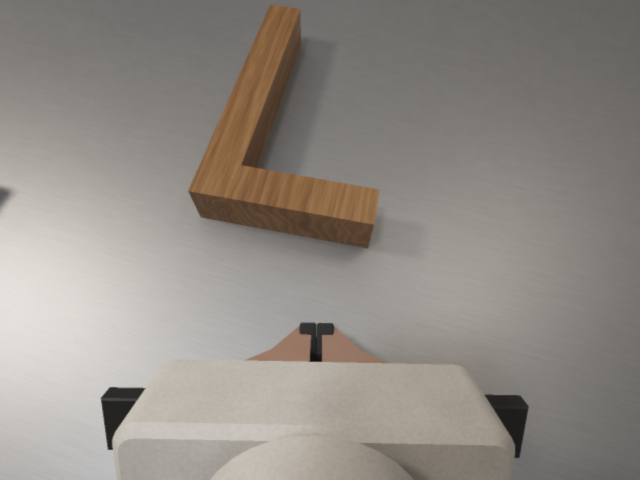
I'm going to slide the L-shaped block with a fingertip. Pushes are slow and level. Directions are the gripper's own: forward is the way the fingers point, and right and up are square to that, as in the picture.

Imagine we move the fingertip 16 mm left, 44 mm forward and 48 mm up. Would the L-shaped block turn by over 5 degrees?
No.

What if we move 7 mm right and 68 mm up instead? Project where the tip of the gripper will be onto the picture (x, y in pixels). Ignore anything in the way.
[337, 173]

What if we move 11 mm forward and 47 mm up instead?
[318, 219]
